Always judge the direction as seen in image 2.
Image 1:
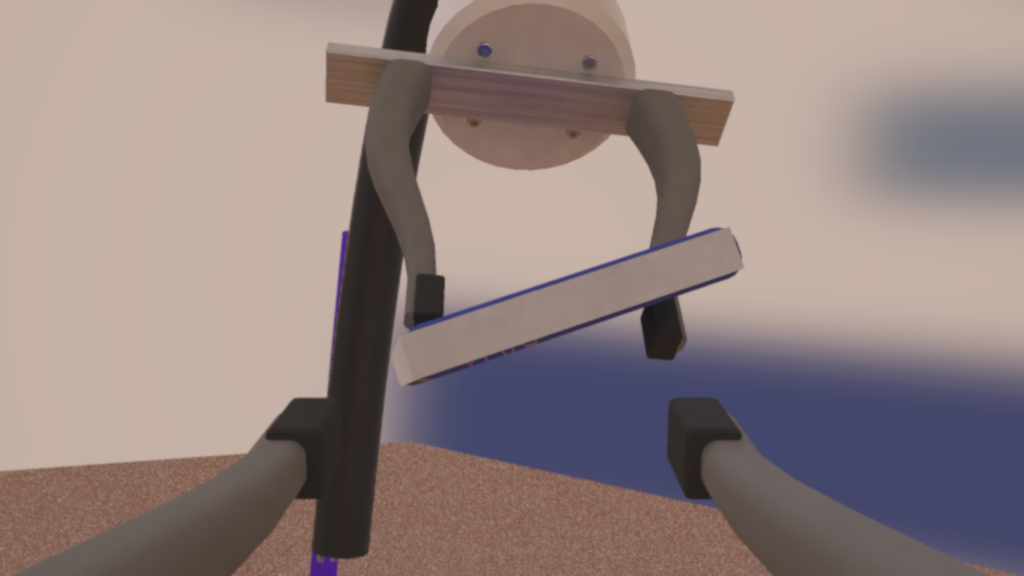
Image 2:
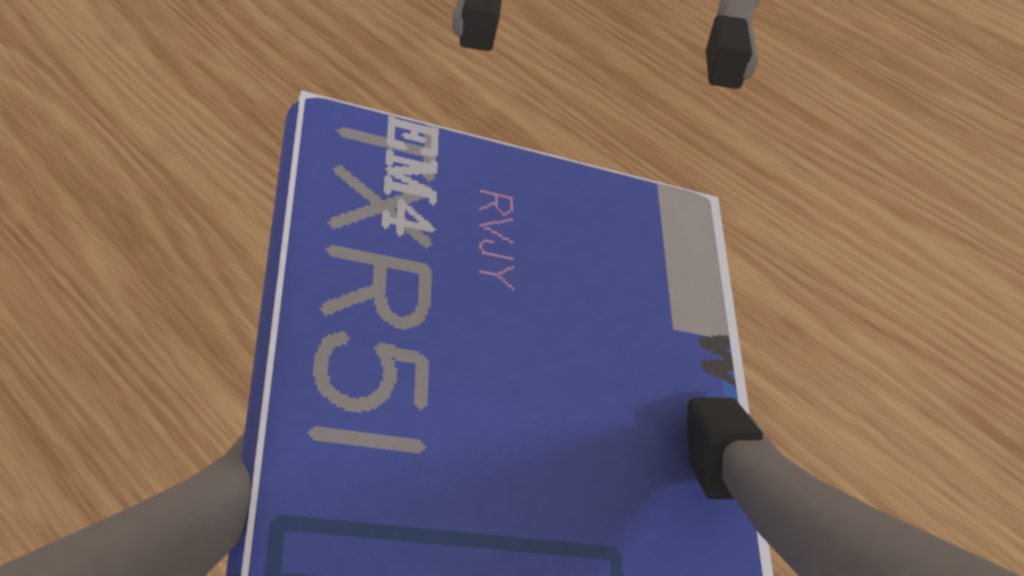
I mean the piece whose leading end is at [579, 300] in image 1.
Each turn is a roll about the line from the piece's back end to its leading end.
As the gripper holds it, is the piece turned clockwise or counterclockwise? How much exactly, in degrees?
Clockwise, 23.3°
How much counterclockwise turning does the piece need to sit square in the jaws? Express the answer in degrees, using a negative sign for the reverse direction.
23.3
